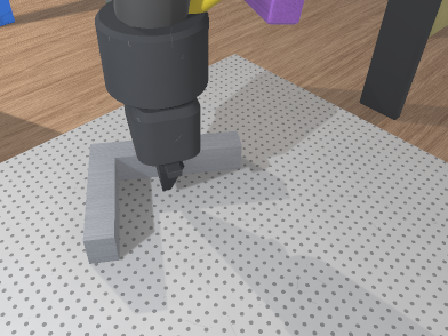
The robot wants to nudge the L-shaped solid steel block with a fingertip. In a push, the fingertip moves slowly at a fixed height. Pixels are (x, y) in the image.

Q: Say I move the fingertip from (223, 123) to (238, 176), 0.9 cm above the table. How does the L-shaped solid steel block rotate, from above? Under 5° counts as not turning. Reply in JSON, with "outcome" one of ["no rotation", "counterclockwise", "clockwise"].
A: {"outcome": "clockwise"}
